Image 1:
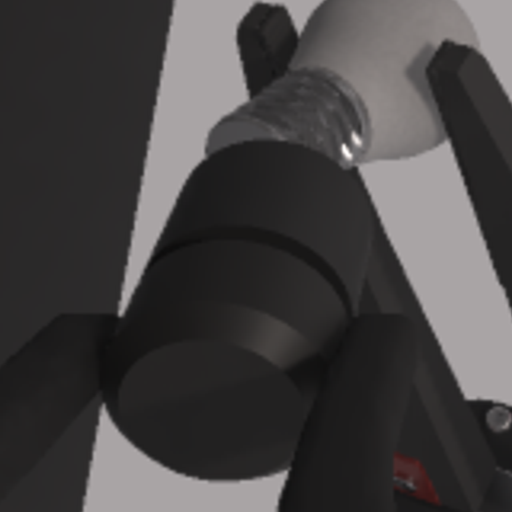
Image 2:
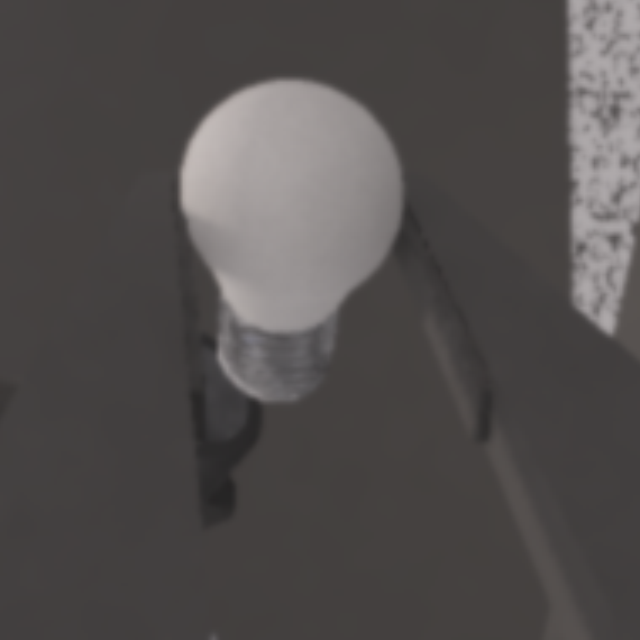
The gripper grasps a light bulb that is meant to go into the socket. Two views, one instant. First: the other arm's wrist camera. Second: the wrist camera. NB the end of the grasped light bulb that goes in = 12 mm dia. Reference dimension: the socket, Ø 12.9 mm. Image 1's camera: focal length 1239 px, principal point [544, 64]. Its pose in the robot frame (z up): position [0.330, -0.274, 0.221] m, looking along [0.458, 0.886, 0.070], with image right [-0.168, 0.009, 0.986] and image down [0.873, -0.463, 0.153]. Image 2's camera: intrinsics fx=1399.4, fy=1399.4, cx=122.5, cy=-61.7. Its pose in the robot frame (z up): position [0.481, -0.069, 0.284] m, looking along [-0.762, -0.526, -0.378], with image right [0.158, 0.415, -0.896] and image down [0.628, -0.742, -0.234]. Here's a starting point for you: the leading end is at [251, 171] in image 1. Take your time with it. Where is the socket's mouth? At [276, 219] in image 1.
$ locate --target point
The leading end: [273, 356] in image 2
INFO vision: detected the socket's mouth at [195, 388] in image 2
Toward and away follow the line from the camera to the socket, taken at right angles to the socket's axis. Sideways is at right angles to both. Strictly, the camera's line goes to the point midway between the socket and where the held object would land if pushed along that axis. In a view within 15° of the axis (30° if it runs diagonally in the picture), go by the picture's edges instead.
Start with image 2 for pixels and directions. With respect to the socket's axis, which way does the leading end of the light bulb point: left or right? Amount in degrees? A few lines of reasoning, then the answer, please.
Leading end at [273, 356]
30 mm back along its center line: [294, 155]
If it were straight, that would be at [425, 171]
The difference has a component of 110.6 px left
At about 10.92 px/mm, that's 110.6 / 10.92 = 10.1 mm
Its rear end leans asin(10.1 / 30) = 20° that way, so its leading end points right
Answer: 20° right

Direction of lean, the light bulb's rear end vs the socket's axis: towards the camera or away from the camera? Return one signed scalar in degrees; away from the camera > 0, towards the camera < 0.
-16

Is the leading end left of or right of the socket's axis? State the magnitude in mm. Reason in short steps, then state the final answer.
Leading end at [273, 356], socket at [195, 388]
Gap along the axis ≈ 9.7 mm
Pushed straight in, it lands at [231, 407]
Its miss has a component of 40.2 px right
Scale that way ≈ 9.44 px/mm
Offset = 40.2 / 9.44 = 4.3 mm
Answer: 4.3 mm right
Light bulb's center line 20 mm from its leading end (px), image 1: [364, 85]
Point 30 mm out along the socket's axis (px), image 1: [328, 62]
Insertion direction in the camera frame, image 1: [0.00, 0.46, -0.89]
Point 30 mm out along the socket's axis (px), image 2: [332, 213]
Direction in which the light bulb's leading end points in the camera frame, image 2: [0.00, 0.80, 0.60]
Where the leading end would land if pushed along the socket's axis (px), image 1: [229, 230]
